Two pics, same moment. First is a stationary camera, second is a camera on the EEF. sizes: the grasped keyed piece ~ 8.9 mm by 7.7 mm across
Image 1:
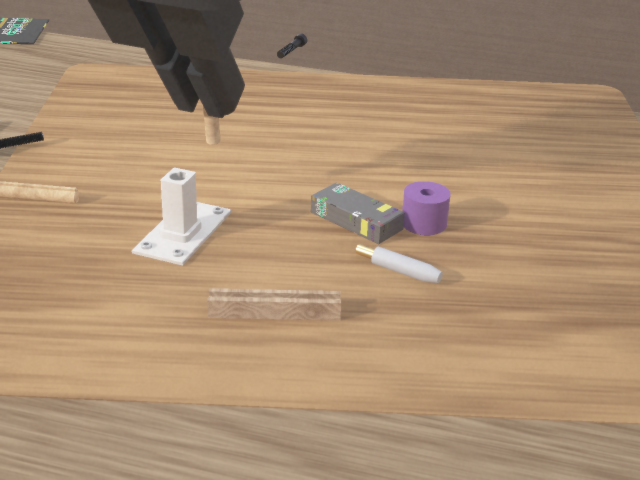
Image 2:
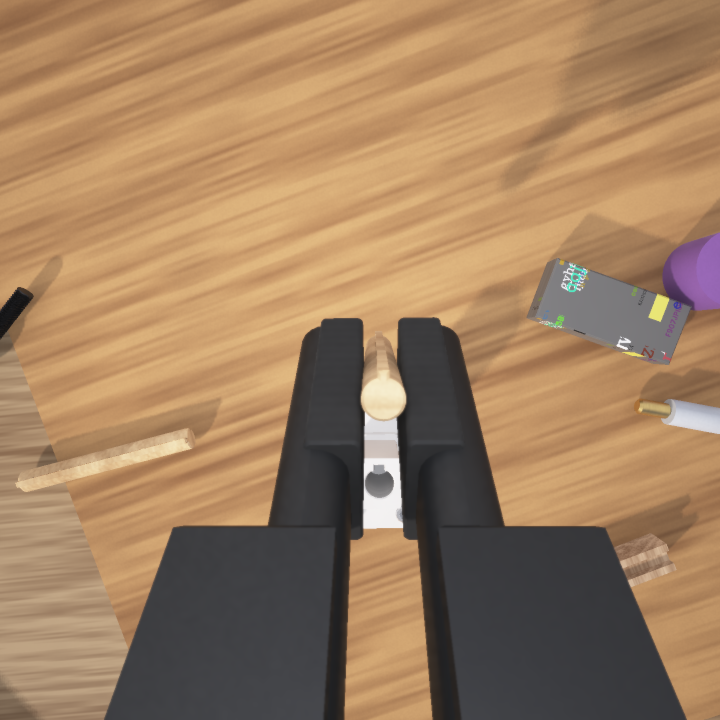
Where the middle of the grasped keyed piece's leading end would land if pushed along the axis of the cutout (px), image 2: (378, 347)
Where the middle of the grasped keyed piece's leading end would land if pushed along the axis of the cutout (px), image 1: (213, 144)
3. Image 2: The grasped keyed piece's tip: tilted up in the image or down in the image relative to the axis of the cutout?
Up
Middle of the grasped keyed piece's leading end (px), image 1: (213, 141)
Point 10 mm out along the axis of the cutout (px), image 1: (177, 158)
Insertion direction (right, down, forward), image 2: [0.03, -0.04, 1.00]
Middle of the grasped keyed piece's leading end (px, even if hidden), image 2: (378, 348)
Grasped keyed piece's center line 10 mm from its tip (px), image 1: (212, 125)
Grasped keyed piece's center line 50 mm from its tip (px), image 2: (381, 383)
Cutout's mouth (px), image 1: (178, 176)
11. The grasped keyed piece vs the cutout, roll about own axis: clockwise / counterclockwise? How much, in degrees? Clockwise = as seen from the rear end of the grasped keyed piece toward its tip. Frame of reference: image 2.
0 degrees
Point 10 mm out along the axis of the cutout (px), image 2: (380, 493)
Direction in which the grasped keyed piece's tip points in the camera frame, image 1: [0.01, 0.79, 0.62]
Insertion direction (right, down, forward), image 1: [-0.03, 0.85, 0.52]
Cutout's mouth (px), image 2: (379, 483)
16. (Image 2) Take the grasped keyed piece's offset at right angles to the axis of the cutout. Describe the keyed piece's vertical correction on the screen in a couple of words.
Move it down
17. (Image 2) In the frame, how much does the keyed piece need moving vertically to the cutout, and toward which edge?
40.3 mm, toward the bottom edge
